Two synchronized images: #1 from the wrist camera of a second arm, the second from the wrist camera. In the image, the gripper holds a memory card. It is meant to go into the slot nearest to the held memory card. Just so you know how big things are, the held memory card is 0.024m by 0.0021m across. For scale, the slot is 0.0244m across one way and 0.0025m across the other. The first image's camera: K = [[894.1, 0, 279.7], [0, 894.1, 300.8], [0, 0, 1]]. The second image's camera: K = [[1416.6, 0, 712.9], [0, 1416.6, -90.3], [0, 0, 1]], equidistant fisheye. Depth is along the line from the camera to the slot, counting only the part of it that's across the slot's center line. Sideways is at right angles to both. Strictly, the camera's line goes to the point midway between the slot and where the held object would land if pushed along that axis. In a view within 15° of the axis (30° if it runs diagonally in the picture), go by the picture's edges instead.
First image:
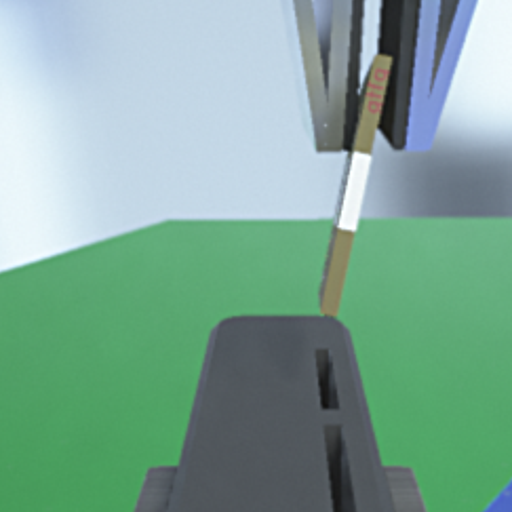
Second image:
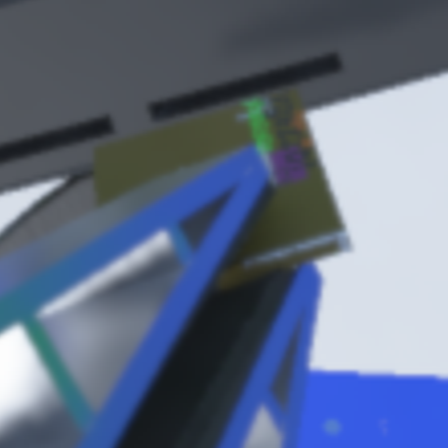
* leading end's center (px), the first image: [326, 305]
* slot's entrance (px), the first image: [326, 376]
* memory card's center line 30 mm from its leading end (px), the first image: [372, 85]
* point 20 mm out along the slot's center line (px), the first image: [328, 240]
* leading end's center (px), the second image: [197, 125]
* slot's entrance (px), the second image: [244, 87]
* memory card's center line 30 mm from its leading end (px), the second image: [225, 268]
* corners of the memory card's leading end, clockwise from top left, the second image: [92, 146], [296, 87], [301, 103], [98, 162]
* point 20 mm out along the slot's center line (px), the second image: [223, 142]
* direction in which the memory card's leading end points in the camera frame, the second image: [-0.40, -0.31, 0.86]
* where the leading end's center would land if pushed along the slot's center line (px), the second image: [211, 93]
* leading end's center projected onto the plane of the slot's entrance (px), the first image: [325, 386]

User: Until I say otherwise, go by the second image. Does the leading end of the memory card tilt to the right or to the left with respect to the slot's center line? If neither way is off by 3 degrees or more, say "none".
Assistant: left

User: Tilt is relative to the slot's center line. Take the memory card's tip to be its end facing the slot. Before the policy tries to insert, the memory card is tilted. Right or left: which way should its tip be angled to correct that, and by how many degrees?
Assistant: Right, 15 degrees

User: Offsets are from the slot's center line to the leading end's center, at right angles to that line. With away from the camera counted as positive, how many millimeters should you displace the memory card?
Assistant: -2.4 mm

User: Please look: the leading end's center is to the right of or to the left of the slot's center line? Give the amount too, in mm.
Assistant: left, 3.3 mm

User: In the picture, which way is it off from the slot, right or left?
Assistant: left

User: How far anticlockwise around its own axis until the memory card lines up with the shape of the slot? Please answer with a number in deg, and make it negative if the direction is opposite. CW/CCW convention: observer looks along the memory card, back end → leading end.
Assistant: 3

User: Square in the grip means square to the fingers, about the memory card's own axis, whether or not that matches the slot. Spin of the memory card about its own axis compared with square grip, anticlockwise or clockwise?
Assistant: clockwise

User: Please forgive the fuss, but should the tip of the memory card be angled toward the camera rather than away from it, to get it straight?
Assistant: No

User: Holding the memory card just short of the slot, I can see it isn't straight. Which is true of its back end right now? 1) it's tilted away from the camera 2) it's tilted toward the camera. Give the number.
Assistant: 1

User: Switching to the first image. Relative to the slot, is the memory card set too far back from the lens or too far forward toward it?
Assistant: Too far forward toward the lens, 4.1 mm.

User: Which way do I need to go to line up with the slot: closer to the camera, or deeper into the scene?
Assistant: Deeper into the scene.
